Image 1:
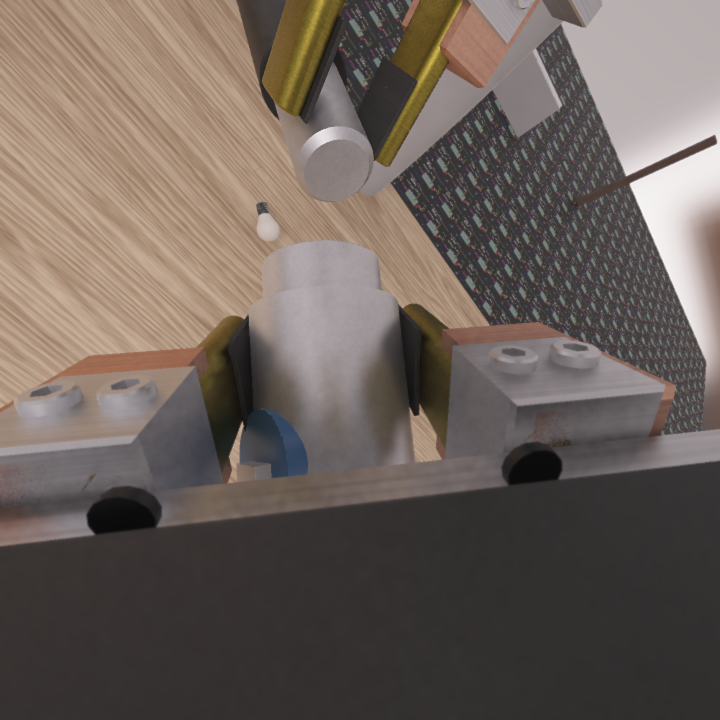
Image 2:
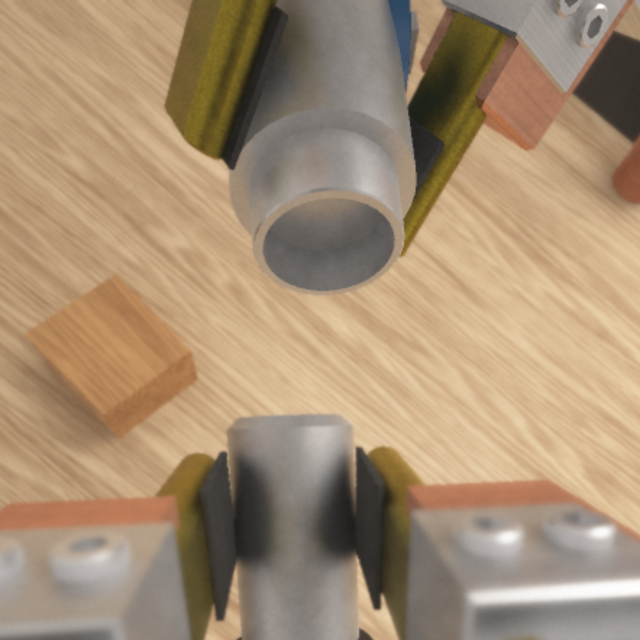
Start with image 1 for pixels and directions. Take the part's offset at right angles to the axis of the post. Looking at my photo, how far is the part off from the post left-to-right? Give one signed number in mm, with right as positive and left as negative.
-11.4 mm

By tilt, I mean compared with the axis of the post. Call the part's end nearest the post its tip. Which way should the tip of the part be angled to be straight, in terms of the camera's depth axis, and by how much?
Away from the camera, 14°

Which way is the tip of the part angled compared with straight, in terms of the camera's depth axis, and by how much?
Toward the camera, 14°

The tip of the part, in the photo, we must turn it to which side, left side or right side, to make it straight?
left

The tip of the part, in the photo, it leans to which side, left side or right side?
right

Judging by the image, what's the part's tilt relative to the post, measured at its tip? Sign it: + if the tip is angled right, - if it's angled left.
12°
